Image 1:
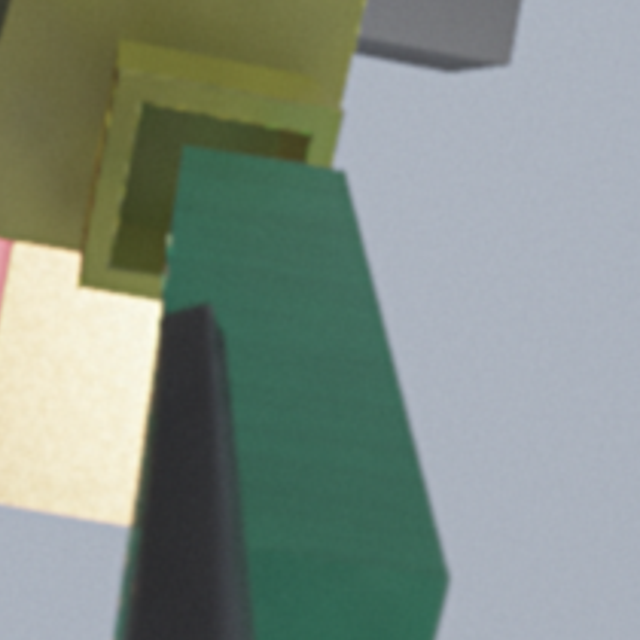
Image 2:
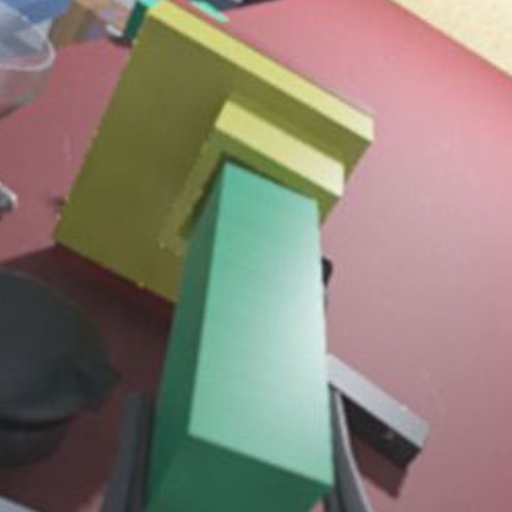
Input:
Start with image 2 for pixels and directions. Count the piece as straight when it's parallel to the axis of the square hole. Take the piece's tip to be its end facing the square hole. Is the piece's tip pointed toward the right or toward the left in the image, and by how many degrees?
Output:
Toward the left, 5.7°
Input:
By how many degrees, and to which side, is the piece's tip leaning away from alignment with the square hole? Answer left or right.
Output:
5.7 degrees, left
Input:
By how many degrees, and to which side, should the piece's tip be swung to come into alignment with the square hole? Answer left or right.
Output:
5.7 degrees, right
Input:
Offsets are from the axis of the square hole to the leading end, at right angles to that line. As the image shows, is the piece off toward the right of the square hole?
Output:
Yes
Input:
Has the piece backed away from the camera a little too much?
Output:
No
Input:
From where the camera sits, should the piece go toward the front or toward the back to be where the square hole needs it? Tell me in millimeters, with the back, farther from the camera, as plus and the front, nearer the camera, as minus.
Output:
+5.2 mm
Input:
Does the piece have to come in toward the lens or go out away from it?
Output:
out
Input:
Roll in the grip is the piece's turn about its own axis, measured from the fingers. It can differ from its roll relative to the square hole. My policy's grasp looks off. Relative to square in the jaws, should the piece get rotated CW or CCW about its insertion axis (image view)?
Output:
CCW
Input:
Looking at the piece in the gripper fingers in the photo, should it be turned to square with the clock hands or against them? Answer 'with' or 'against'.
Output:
against
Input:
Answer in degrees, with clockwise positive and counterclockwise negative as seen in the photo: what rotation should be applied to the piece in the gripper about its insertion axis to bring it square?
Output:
-25.0°
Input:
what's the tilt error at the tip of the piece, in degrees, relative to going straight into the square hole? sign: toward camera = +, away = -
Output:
+5.3°
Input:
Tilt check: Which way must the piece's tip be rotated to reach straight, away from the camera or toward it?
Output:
The tip must be rotated 5.3° away from the camera.
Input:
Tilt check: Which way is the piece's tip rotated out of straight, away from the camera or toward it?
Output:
The tip is rotated 5.3° toward the camera.
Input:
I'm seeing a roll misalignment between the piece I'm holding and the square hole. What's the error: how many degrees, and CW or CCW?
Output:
3.1° CCW
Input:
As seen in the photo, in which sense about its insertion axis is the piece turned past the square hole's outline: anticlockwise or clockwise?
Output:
anticlockwise
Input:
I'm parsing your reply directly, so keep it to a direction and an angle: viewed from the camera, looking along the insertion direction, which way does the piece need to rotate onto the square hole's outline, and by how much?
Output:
clockwise 3.1°
